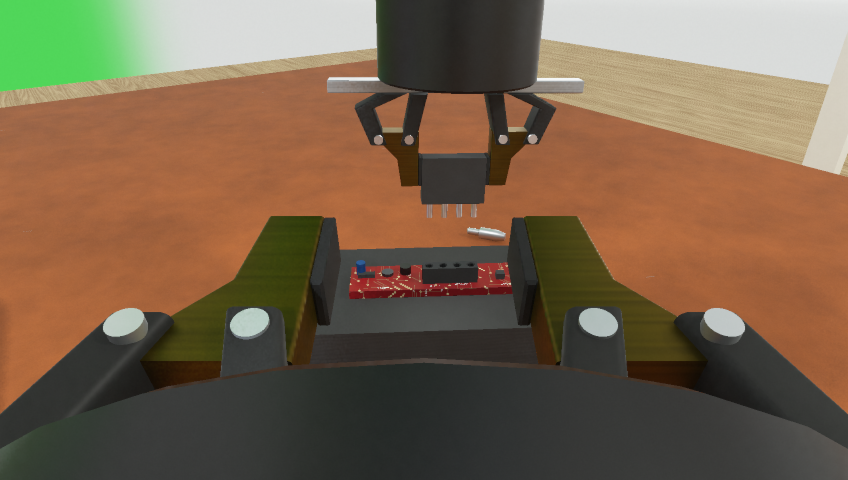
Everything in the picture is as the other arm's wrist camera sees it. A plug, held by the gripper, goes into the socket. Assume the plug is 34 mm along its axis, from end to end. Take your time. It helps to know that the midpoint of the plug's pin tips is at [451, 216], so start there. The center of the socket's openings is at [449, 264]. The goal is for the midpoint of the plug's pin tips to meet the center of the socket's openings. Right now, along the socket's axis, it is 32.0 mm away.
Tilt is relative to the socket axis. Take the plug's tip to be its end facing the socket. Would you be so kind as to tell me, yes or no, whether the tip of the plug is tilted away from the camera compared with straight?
No

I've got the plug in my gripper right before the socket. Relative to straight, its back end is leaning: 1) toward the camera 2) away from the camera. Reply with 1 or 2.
2

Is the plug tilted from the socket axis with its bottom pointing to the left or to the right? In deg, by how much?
left, 1°
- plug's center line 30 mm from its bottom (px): [453, 163]
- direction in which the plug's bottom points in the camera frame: [-0.01, 0.90, 0.43]
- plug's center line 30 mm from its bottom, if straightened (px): [452, 164]
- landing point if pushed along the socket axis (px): [450, 267]
